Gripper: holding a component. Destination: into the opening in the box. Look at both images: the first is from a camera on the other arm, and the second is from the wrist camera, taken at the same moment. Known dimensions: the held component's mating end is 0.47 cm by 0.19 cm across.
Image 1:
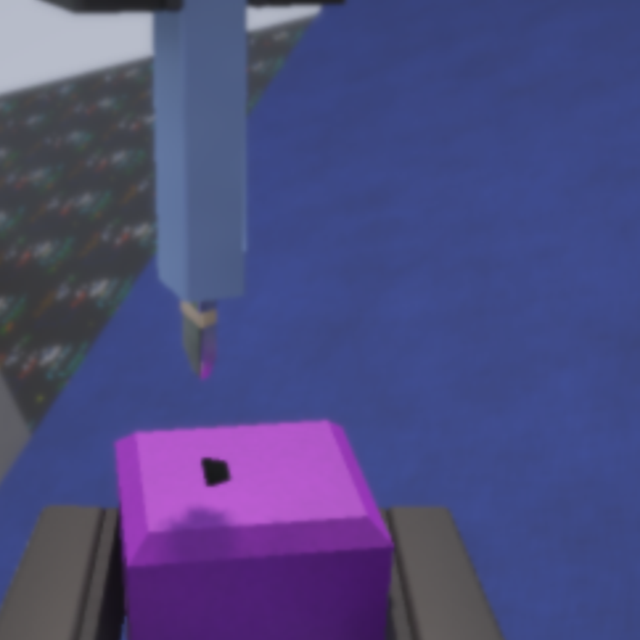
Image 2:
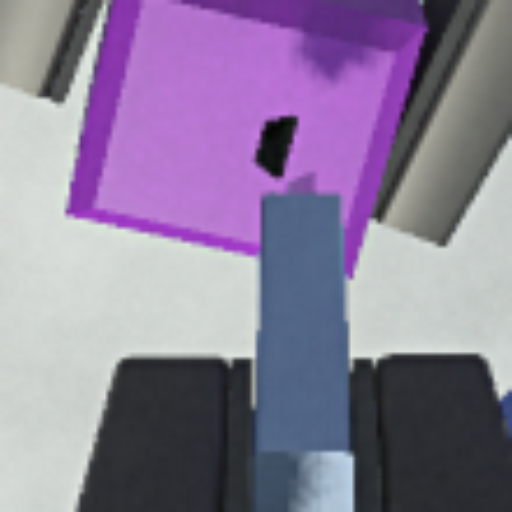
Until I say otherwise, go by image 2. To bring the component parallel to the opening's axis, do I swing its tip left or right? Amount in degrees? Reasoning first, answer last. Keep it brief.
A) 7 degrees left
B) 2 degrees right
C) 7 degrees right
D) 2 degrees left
Tip at [300, 189]
30 mm back along its center line: [302, 421]
If it were straight, that would be at [316, 393]
The difference has a component of 16.4 px left
At about 17.7 px/mm, that's 16.4 / 17.7 = 0.9 mm
Its tail end leans asin(0.9 / 30) = 2° that way, so its tip points right
So: D

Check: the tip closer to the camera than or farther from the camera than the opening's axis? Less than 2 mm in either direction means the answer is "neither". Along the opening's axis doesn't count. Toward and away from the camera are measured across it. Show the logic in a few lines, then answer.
Image 2: tip at [300, 189], opening at [274, 145]
Image 1: tip at [201, 373], opening at [216, 471]
Let g be the gap along the axis, d the offset away from image 2's camera, and s the offset to the right in image 2
s ≈ 1.6 mm
In image 2 it looks 3.2 mm out along the axis: 0.36 g + 0.93 d - 0.01 s = 3.2
In image 1 it looks 8.4 mm out along the axis: 0.86 g + 0.47 d - 0.21 s = 8.4
Solving: g = 10.5 mm, d = -0.6 mm
So: neither

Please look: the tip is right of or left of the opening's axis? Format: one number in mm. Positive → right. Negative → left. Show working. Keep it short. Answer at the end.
Tip at [300, 189], opening at [274, 145]
Gap along the axis ≈ 10.5 mm
Pushed straight in, it lands at [296, 135]
Its miss has a component of 21.9 px right
Scale that way ≈ 13.49 px/mm
Offset = 21.9 / 13.49 = 1.6 mm
So: 1.6

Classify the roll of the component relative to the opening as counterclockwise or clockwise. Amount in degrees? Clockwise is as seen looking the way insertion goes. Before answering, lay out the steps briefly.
Across its tip, its midline runs from [293, 189] to [307, 189]
Matched to the opening, that would run from [294, 188] to [306, 191]
So it's rolled about 14° counterclockwise
So: 14 degrees counterclockwise

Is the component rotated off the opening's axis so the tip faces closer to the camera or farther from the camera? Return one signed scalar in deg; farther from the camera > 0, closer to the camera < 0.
-3
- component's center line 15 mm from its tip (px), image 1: [200, 200]
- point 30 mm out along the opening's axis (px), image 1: [214, 143]
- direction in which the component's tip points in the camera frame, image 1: [-0.01, 0.90, 0.44]
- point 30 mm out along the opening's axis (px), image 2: [284, 323]
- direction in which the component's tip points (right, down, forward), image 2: [0.01, -0.46, 0.89]
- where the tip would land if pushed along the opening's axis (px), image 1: [202, 478]

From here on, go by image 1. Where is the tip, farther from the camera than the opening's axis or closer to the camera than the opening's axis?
closer

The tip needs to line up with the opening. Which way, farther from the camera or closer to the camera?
farther
